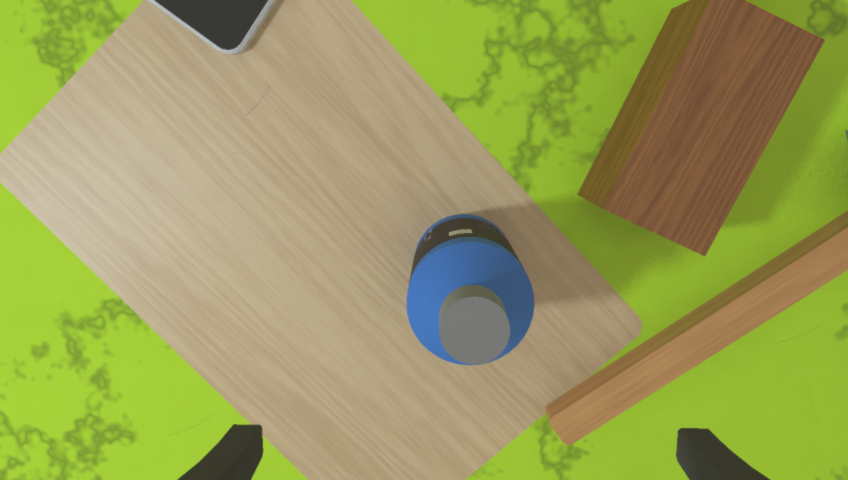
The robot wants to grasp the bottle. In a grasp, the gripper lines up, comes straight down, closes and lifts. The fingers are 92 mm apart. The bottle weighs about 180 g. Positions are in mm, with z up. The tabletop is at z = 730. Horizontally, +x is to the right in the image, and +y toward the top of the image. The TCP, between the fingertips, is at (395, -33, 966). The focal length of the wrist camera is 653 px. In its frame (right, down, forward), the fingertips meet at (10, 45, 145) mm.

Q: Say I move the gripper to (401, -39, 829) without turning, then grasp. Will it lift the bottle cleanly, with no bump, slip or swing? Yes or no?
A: Yes
